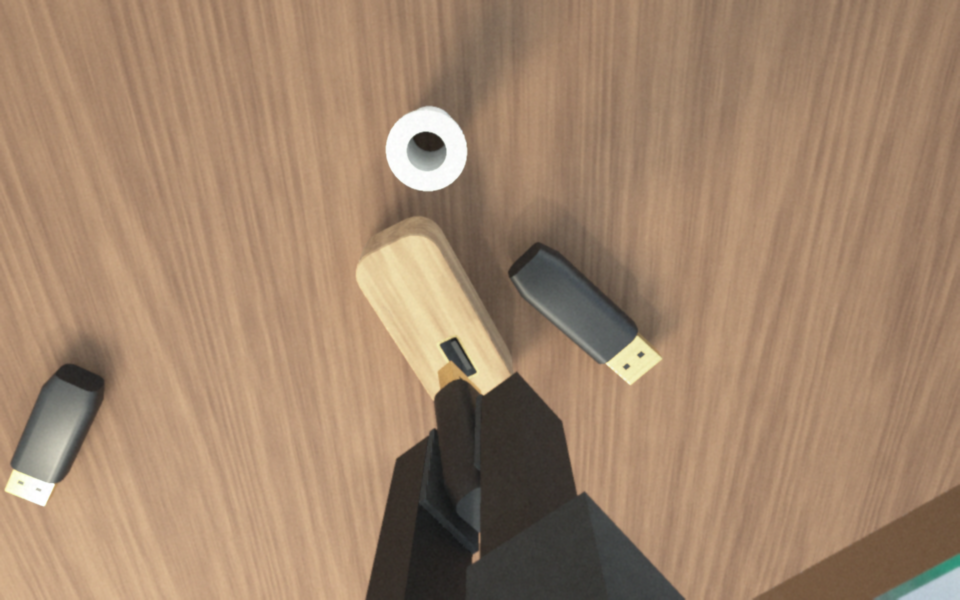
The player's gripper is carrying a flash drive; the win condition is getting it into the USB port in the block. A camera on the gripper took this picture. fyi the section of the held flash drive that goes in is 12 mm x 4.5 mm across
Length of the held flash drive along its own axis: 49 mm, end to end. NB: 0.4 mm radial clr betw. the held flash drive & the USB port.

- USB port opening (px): x=458, y=358
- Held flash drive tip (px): x=459, y=380
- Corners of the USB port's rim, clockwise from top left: x=438, y=344, x=456, y=335, x=478, y=372, x=460, y=380
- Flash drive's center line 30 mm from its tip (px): x=474, y=451
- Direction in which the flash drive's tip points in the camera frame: [-0.13, -0.37, 0.92]
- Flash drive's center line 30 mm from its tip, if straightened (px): x=459, y=459
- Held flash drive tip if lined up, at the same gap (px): x=458, y=381
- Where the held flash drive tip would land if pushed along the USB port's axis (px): x=459, y=358
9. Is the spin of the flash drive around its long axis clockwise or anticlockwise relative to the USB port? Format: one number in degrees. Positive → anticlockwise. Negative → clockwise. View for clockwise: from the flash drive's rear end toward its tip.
13
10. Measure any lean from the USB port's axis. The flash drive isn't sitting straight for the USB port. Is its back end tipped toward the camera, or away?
Toward
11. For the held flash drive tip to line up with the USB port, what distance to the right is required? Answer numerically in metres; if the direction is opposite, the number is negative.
-0.0002
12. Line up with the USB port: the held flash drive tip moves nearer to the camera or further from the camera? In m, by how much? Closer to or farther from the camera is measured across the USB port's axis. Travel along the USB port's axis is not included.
Further, 0.0001 m
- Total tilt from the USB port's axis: 7°
